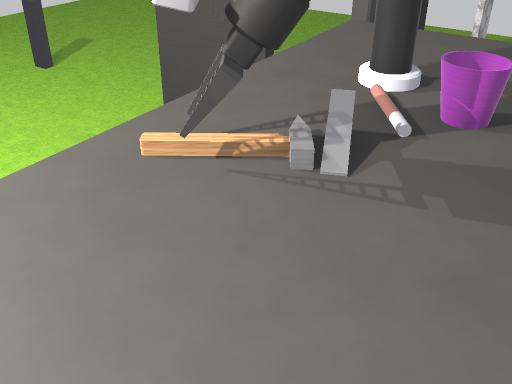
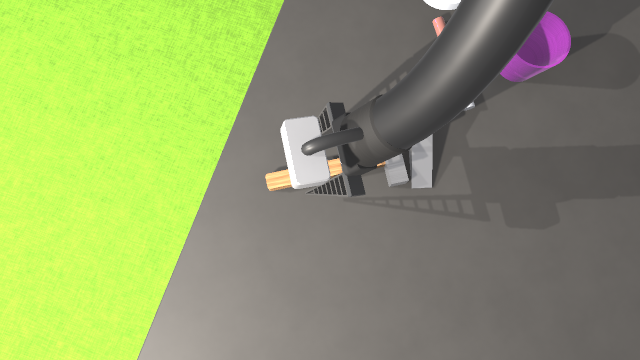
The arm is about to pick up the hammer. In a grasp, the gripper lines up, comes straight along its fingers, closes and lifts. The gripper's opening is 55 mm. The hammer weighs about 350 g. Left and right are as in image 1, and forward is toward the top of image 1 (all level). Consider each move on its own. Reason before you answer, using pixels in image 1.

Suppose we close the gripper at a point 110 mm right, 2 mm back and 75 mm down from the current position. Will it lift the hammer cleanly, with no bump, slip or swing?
Open fingertips: (286, 198) and (284, 174)
Their height above the table: -43 mm
Way in: a finger hits the steel wedge at (338, 113).
Answer: No

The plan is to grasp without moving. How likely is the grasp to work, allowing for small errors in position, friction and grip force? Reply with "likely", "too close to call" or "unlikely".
Open fingertips: (182, 135) and (188, 115)
Their height above the table: 32 mm
Way in: clear.
Between the pads: nothing. They close 15 mm short of it.
Answer: unlikely
